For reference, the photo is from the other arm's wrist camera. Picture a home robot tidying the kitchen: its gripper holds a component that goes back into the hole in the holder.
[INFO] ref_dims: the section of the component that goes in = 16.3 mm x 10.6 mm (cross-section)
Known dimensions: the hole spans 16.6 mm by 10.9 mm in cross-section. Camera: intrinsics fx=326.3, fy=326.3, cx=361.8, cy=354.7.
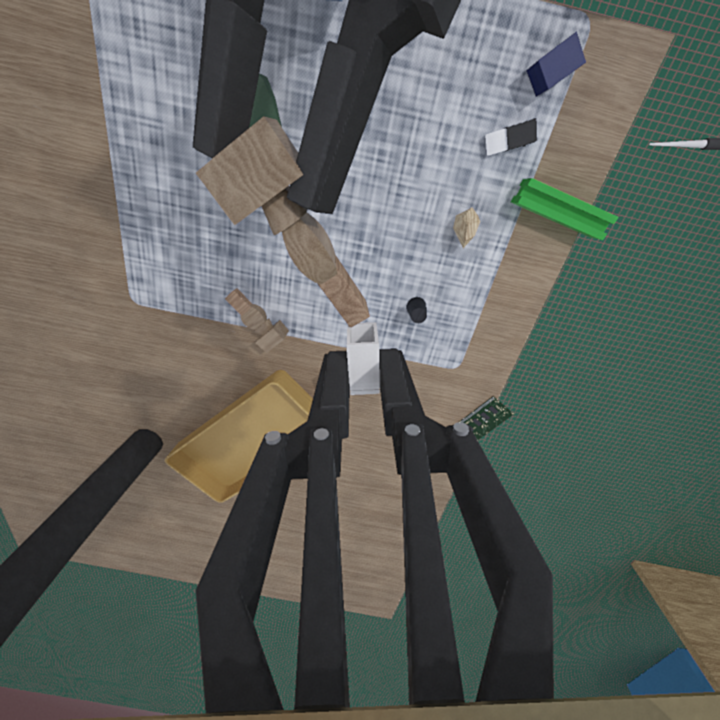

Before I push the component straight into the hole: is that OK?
No. Swing the component's rear end 29° right and 3° farther from the camera, pivoting on its leading end. Turn it 3° clockwise, as seen from its rear end. Shift the component 1.1 mm right and 8.0 mm closer to the camera. Then guide it straight in.
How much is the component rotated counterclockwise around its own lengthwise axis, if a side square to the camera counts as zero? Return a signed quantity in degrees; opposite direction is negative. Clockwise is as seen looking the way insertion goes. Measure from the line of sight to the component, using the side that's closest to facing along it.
-12
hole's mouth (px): [362, 333]
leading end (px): [359, 314]
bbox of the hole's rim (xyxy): [350, 323, 375, 343]
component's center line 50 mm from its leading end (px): [290, 217]
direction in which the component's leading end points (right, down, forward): [0.52, 0.68, 0.52]
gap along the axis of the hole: 5.3 mm
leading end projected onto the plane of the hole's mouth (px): [359, 324]
